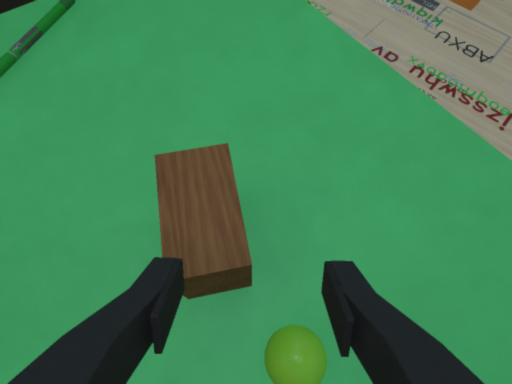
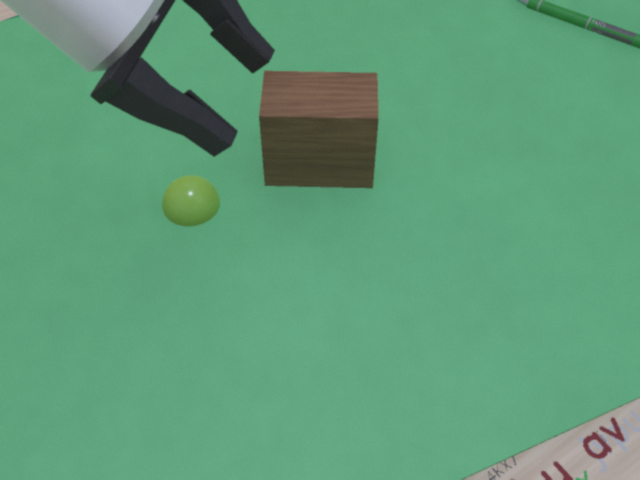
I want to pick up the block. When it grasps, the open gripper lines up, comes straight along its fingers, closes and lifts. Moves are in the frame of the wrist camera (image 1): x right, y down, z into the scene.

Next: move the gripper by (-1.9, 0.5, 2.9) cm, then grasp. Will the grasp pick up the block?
Yes.

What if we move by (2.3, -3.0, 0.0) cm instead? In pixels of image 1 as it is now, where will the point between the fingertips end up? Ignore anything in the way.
(318, 189)

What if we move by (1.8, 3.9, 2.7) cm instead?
(294, 348)

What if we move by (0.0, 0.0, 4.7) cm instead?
(254, 250)
